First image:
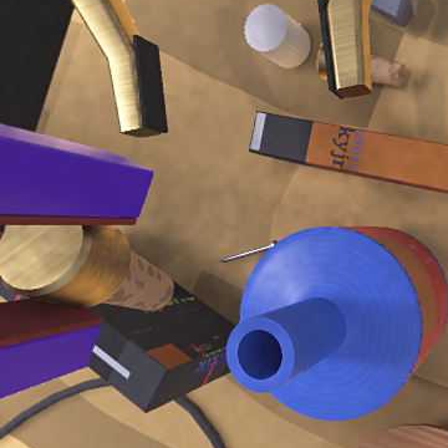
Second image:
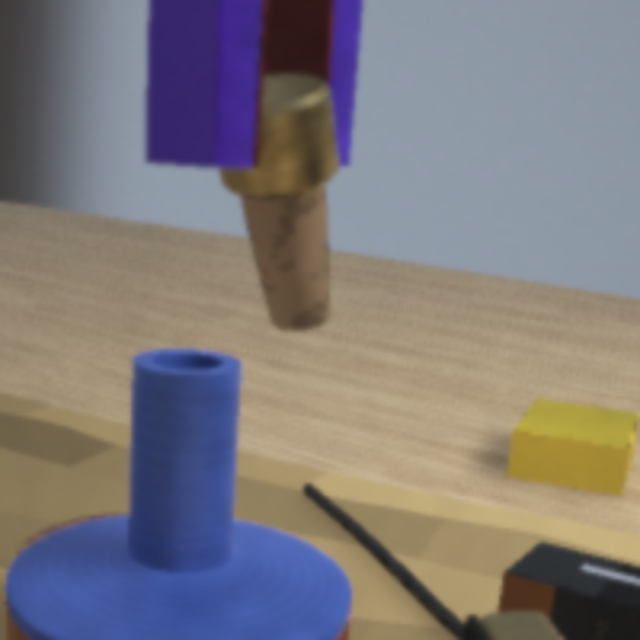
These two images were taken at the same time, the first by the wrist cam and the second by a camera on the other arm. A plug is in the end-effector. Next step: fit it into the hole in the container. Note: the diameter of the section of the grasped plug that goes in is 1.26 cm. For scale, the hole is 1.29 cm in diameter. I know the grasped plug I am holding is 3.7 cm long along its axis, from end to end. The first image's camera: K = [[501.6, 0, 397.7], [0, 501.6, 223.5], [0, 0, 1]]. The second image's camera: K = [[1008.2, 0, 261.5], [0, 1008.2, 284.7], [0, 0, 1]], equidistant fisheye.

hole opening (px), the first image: (259, 354)
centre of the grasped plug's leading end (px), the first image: (154, 291)
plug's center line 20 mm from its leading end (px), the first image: (102, 270)
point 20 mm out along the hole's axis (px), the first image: (212, 377)
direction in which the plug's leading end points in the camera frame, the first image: [0.09, 0.34, 0.94]
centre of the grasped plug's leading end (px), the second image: (300, 316)
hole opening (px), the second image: (187, 361)
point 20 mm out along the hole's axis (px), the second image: (192, 250)
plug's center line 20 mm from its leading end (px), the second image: (284, 200)
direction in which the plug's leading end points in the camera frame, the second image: [0.14, 0.88, 0.46]
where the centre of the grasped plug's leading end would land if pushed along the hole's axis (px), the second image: (295, 396)
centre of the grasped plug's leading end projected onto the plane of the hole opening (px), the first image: (190, 285)
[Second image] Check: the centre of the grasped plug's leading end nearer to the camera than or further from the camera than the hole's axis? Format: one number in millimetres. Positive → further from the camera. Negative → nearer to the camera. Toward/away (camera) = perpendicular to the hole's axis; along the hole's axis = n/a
-19.8
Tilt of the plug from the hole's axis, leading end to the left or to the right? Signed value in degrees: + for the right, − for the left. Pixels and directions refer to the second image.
11
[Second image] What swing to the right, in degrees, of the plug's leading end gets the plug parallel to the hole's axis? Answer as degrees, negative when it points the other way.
-11
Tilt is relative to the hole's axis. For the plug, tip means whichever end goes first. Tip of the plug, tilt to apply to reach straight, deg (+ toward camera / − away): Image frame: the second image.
18°
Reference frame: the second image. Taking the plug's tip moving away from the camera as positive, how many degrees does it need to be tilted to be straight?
-18°
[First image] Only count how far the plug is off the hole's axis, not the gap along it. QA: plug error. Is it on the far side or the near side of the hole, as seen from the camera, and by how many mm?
Far side, 14.8 mm
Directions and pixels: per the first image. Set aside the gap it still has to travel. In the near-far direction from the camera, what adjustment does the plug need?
Move it nearer the camera.
